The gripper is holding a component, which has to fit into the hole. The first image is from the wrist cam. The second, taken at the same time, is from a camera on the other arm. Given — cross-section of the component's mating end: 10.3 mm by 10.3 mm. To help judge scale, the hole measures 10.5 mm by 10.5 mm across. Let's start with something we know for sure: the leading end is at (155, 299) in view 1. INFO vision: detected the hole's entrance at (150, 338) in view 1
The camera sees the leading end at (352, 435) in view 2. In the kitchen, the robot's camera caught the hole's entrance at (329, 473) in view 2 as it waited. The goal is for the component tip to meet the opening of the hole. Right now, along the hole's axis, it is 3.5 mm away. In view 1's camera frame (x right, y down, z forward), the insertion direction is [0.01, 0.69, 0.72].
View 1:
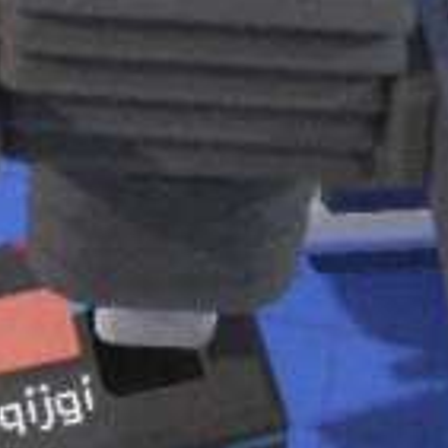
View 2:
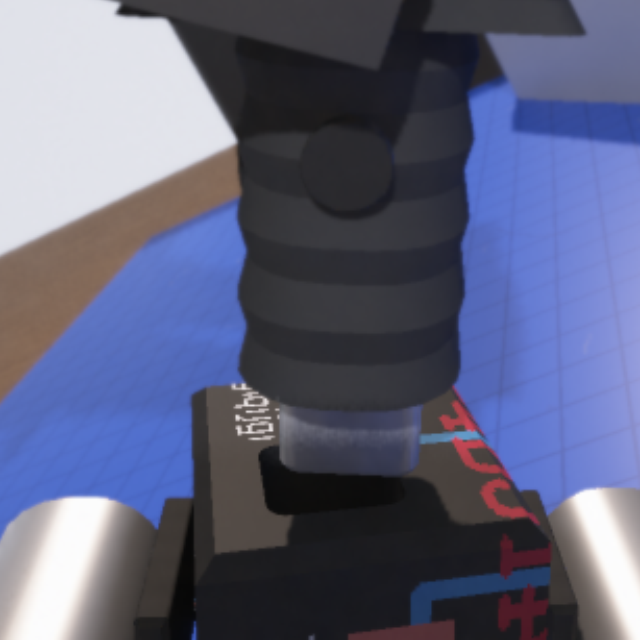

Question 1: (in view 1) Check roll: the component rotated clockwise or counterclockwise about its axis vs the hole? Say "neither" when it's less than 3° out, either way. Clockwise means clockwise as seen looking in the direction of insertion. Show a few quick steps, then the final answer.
Across its leading end, its midline runs from (101, 296) to (209, 302)
Matched to the hole, that would run from (102, 307) to (207, 291)
So it's rolled about 14° clockwise
=> clockwise

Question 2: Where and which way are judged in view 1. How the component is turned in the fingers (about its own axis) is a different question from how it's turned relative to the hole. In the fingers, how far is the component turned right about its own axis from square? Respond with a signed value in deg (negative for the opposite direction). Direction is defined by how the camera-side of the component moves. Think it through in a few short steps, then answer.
Across its leading end, its midline runs from (101, 296) to (209, 302)
Square in the fingers, that would run from (101, 296) to (209, 302)
So it's rolled about 0°
=> 0

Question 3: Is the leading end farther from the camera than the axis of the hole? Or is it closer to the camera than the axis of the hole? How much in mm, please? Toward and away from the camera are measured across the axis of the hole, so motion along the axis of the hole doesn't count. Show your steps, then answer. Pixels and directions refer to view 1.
View 1: leading end at (155, 299), hole at (150, 338)
View 2: leading end at (352, 435), hole at (329, 473)
Let g be the gap along the axis, d the offset away from view 1's camera, and s the offset to the right in view 1
s ≈ 0.6 mm
In view 1 it looks 3.4 mm out along the axis: 0.54 g + 0.84 d = 3.4
In view 2 it looks 2.7 mm out along the axis: 0.87 g - 0.02 d - 0.49 s = 2.7
Solving: g = 3.5 mm, d = 1.8 mm
=> 1.8 mm farther

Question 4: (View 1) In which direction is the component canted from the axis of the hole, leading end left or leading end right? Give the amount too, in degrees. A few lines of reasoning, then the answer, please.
Leading end at (155, 299)
30 mm back along its center line: (184, 74)
If it were straight, that would be at (146, 78)
The difference has a component of 37.9 px right
At about 13.0 px/mm, that's 37.9 / 13.0 = 2.9 mm
Its tail end leans asin(2.9 / 30) = 6° that way, so its leading end points left
=> 6° left

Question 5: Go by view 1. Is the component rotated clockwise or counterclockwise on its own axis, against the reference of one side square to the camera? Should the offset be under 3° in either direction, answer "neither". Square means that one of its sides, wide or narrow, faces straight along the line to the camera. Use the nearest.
counterclockwise

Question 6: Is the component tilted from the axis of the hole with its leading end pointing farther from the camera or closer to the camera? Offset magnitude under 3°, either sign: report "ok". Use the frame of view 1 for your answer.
ok
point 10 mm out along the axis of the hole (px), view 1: (147, 274)
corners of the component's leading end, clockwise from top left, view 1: (103, 252), (208, 258), (209, 348), (98, 342)
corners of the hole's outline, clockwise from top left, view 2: (256, 446), (382, 435), (409, 502), (267, 517)
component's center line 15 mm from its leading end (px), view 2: (357, 255)
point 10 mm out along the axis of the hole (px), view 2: (330, 353)
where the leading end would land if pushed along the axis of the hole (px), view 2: (352, 477)
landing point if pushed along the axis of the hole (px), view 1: (156, 320)

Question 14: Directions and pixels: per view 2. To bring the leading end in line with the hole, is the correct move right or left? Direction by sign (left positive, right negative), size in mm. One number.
1.8

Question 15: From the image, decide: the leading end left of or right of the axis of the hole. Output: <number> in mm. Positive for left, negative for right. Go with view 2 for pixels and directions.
-1.8
